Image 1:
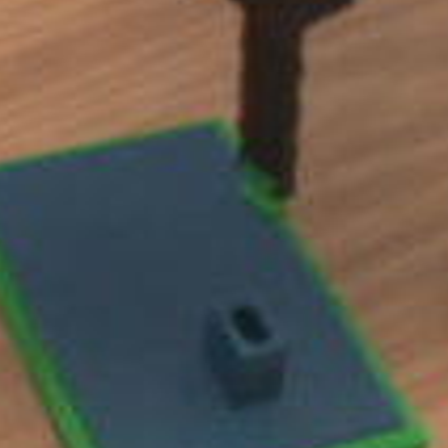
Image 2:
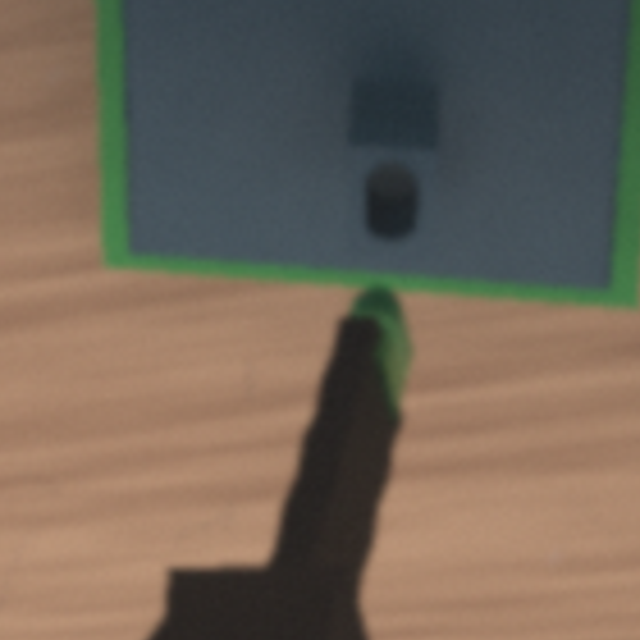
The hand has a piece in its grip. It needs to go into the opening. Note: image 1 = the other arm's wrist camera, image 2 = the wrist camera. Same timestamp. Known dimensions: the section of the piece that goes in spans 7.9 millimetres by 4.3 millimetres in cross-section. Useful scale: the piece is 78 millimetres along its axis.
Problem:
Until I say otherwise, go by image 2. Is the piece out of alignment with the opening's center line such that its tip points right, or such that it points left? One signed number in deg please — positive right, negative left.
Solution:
7

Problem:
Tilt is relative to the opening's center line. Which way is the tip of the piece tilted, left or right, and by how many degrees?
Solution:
Right, 7 degrees

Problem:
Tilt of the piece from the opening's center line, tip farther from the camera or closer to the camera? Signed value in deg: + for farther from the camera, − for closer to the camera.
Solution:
0

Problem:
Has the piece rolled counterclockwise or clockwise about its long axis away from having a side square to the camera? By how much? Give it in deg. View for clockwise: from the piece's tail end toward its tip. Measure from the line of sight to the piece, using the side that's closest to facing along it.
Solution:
counterclockwise, 25°

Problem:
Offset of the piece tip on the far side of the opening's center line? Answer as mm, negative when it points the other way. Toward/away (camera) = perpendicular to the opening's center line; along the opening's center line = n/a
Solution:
-2

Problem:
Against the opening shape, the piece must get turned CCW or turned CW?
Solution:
CW

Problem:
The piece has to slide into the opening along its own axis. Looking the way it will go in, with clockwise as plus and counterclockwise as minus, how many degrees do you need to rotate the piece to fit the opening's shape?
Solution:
+14°
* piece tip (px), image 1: x=264, y=213
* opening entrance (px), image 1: x=250, y=323
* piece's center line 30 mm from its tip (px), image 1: x=271, y=57
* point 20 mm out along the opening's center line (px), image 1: x=269, y=228
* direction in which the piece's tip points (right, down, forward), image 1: [0.00, 0.71, 0.71]
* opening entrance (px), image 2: x=391, y=203
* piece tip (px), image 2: x=384, y=319
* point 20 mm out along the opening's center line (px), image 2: x=384, y=331
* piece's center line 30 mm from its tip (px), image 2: x=320, y=557
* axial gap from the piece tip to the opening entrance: 21 mm
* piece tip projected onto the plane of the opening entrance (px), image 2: x=392, y=184
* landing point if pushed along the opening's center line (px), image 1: x=245, y=314

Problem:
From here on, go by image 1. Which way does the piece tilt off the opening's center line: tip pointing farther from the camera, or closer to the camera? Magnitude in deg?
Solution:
farther, 4°

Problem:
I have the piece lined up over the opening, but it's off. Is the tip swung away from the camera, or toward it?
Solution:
Away from the camera.

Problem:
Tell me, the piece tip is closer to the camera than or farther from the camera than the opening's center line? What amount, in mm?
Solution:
farther, 2 mm

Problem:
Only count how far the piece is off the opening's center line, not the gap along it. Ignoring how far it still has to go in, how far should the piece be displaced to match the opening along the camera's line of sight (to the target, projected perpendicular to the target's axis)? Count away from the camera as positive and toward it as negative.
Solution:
-2 mm
